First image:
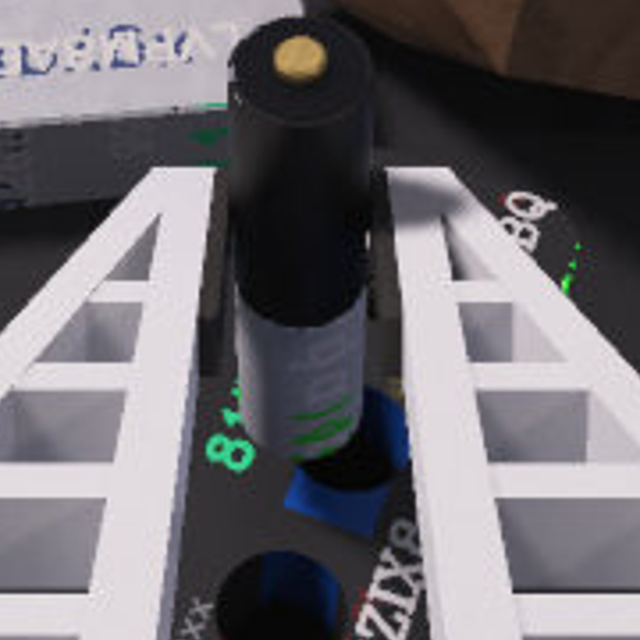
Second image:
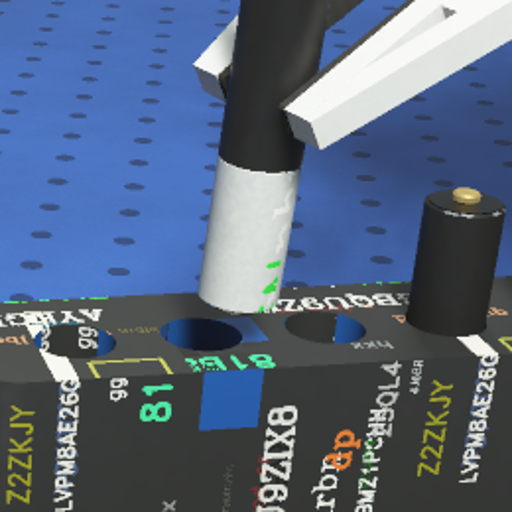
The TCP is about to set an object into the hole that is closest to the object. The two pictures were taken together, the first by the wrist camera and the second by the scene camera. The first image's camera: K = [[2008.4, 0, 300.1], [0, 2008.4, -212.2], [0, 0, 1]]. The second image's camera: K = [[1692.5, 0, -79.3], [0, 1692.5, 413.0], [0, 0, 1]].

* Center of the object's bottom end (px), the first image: [300, 406]
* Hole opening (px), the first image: [349, 436]
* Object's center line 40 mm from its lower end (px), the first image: [300, 102]
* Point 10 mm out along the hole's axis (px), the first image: [358, 371]
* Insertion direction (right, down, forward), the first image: [-0.06, 0.76, 0.65]
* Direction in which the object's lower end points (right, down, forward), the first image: [0.00, 0.75, 0.66]
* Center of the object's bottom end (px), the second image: [237, 297]
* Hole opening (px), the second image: [201, 334]
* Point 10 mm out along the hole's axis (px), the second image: [207, 264]
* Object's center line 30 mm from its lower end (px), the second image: [273, 75]
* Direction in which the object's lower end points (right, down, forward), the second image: [-0.06, 0.87, 0.49]
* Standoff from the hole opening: 6.8 mm
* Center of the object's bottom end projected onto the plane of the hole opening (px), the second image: [232, 345]
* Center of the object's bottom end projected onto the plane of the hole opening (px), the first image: [296, 450]

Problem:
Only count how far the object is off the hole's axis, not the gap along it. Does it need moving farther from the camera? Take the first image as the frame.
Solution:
Yes.

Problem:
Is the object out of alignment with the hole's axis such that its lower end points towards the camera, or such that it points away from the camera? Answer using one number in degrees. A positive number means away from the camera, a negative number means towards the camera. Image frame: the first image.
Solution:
1

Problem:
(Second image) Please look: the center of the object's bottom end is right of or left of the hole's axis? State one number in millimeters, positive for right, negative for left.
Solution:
4.2
